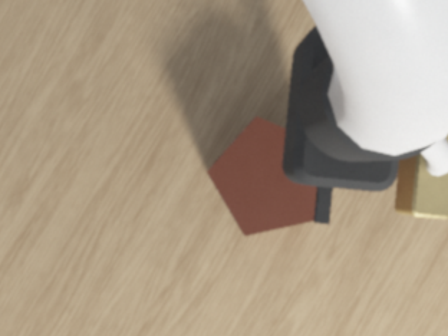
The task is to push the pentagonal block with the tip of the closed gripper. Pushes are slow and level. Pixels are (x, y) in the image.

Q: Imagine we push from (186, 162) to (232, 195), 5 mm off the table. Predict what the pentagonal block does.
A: It slides, and turns counterclockwise by about 20° (seen from above).
